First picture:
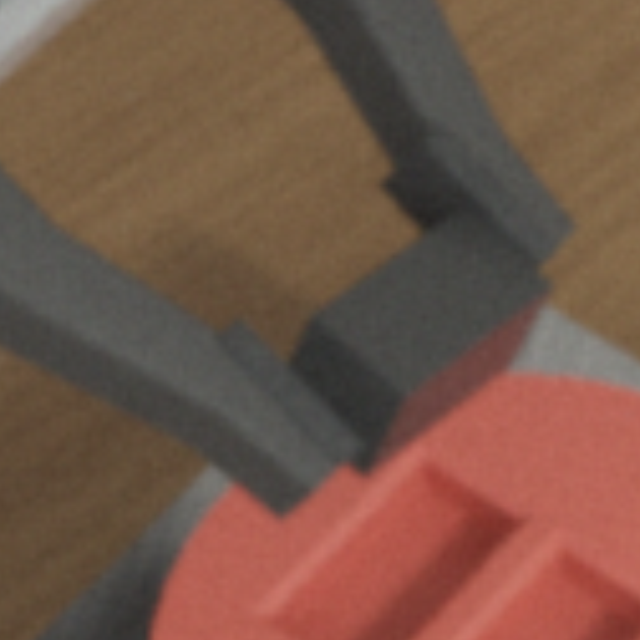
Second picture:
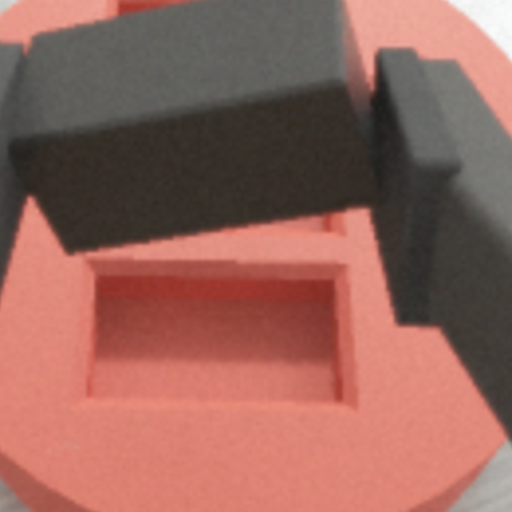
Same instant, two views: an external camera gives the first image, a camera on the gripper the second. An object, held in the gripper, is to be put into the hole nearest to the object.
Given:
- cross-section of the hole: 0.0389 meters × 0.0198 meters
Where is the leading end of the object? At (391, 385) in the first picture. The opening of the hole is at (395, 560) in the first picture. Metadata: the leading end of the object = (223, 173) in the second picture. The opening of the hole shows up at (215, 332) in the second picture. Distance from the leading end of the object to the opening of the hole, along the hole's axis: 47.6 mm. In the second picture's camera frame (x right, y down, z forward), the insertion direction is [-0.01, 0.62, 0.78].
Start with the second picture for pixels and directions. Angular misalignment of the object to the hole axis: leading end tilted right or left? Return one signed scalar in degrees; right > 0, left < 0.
18
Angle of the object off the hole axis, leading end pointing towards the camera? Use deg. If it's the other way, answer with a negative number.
12
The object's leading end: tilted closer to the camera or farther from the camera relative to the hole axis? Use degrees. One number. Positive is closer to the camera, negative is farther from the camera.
12
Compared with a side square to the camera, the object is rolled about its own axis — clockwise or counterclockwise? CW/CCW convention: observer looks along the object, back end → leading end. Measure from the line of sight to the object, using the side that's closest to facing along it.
clockwise
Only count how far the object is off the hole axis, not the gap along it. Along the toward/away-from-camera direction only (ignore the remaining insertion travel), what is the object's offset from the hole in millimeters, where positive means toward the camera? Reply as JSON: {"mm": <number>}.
{"mm": -1.1}
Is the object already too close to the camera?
No
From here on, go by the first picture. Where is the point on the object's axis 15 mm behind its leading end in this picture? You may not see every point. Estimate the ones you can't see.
(425, 319)
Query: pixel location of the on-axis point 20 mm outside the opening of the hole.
(391, 488)
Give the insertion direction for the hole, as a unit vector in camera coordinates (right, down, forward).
[0.03, 0.59, 0.81]
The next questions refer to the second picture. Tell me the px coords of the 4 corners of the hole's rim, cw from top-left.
(94, 269), (336, 274), (344, 399), (84, 394)
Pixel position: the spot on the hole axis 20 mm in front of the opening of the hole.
(218, 277)
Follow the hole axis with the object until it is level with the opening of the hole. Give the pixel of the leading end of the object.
(215, 325)
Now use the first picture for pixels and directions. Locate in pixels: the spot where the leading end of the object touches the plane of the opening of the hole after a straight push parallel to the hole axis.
(401, 564)
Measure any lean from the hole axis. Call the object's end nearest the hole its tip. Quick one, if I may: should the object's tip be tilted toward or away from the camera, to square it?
Away
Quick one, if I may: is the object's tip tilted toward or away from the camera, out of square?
Toward
